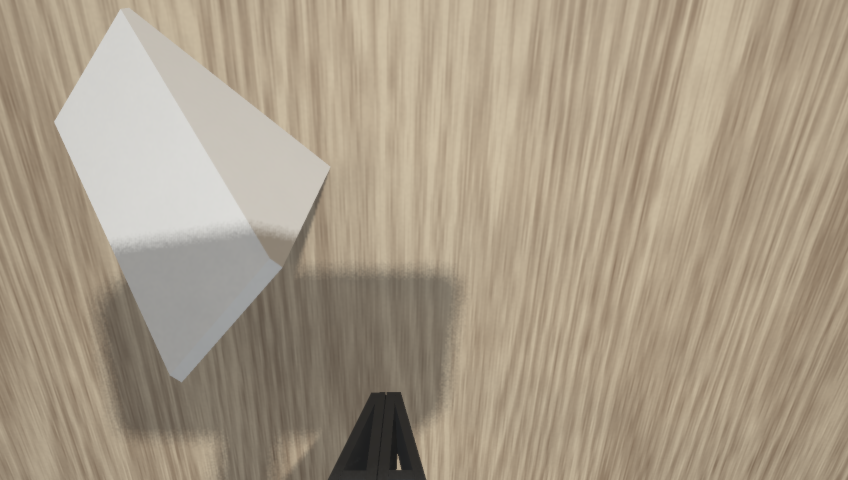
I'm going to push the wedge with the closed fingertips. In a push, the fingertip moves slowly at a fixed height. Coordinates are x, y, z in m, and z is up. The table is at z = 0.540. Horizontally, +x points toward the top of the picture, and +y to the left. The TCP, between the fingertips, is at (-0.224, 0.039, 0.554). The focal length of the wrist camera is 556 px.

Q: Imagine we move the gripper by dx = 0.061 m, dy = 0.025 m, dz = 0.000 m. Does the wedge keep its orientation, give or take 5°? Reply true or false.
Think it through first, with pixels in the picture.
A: The push goes from (387, 417) to (224, 142).
In the picture, it goes mostly up.
The center of mass is at (201, 189).
The push's line passes right of the center of mass.
Pushing up, right of the center of mass, turns it counterclockwise.
Answer: false

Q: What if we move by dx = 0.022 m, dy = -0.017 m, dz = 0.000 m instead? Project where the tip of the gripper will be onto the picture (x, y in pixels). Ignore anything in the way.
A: (470, 334)

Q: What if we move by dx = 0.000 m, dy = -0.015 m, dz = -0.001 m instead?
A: (456, 414)
